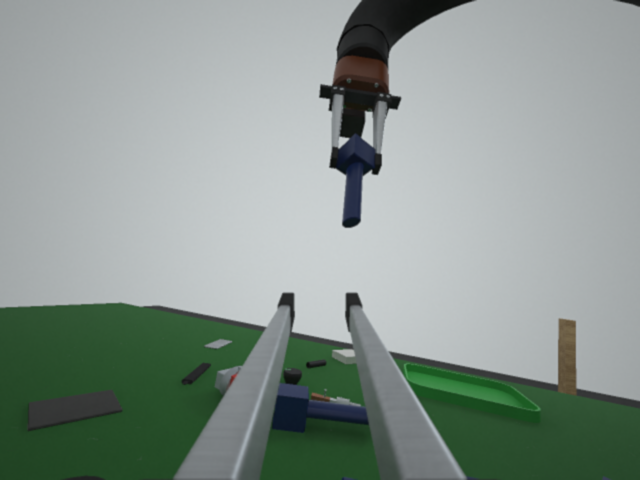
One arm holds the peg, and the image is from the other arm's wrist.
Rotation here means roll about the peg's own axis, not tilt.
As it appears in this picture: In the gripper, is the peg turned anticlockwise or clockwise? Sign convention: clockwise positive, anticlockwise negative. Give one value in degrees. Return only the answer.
32

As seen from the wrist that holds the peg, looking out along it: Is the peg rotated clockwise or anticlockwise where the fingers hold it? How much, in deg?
Anticlockwise, 32 degrees

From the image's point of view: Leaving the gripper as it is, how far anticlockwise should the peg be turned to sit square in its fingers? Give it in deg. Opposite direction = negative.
32
